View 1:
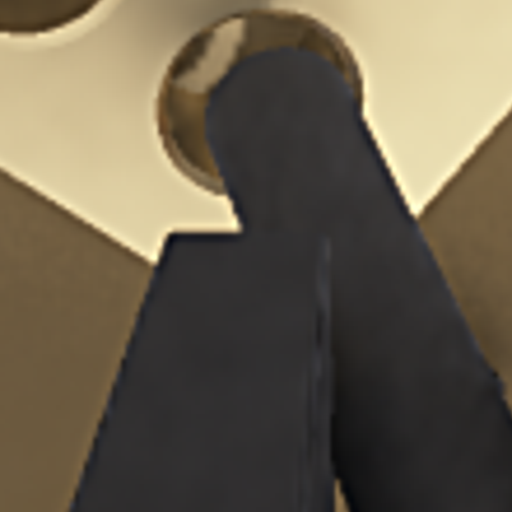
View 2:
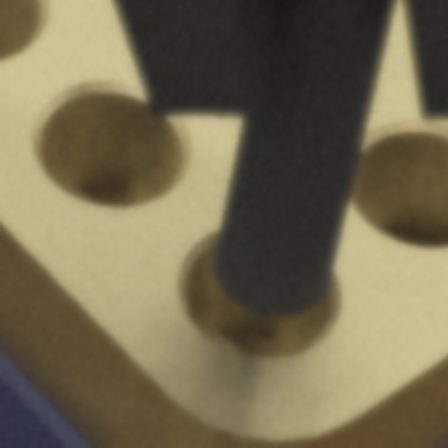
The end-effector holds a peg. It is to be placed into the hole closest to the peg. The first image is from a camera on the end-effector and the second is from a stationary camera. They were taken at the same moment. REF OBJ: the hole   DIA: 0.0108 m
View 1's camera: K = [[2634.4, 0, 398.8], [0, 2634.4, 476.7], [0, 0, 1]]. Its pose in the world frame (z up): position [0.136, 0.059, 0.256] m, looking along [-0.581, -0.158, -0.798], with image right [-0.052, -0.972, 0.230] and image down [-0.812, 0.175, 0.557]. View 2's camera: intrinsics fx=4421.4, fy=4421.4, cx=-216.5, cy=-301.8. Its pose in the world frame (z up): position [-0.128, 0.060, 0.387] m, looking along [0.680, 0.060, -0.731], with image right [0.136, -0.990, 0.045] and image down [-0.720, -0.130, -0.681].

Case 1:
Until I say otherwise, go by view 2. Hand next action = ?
It's lined up and straight, so guide it straight in.
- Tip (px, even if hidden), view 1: [275, 109]
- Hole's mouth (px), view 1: [261, 106]
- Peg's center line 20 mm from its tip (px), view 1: [353, 285]
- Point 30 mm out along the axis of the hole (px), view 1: [379, 384]
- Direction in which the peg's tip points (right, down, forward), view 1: [-0.23, -0.56, 0.80]
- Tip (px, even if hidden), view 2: [270, 277]
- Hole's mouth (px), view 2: [259, 290]
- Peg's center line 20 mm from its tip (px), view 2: [307, 109]
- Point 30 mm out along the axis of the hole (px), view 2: [314, 34]
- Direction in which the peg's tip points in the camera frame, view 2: [-0.05, 0.68, 0.73]
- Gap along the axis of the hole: 1.3 mm
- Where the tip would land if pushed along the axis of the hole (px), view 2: [268, 287]
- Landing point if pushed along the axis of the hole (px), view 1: [271, 98]

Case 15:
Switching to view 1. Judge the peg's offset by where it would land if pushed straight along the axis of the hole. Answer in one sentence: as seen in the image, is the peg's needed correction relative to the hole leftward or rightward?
Its needed correction is leftward.

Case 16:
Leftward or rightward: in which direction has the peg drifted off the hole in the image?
Rightward
